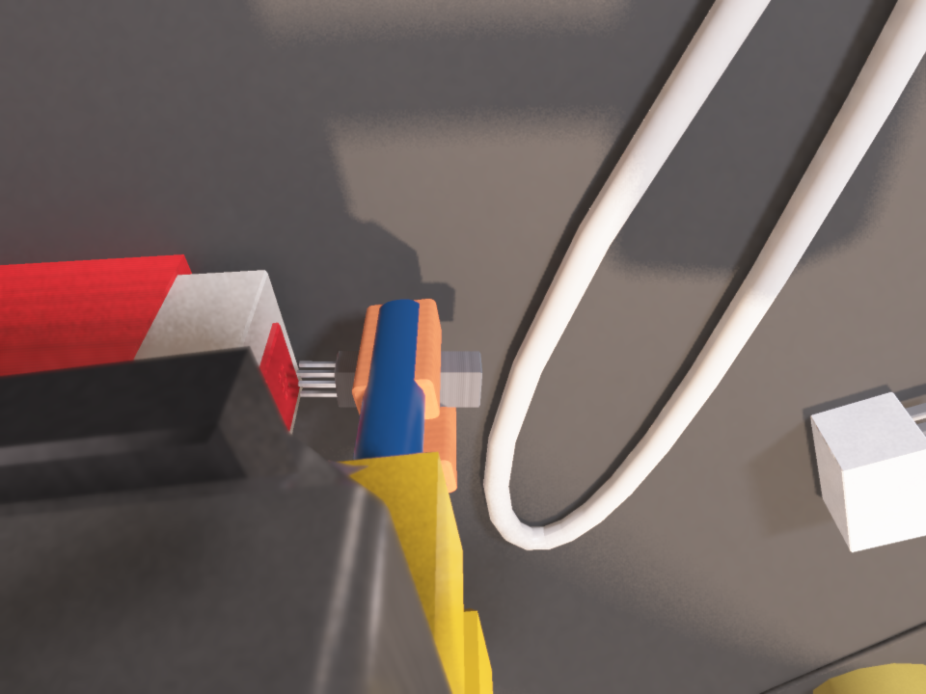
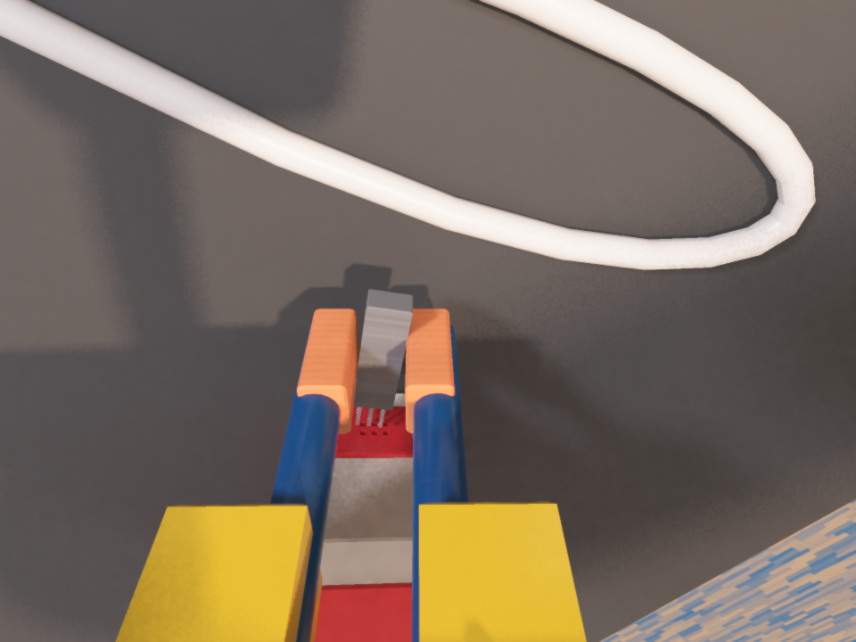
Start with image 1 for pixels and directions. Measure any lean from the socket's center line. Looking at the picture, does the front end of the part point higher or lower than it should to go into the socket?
higher
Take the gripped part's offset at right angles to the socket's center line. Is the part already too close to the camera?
Yes
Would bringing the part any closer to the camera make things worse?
Yes
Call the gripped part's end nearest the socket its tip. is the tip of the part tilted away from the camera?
no
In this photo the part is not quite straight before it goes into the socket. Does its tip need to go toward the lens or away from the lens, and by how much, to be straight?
Away from the lens, 3.8°
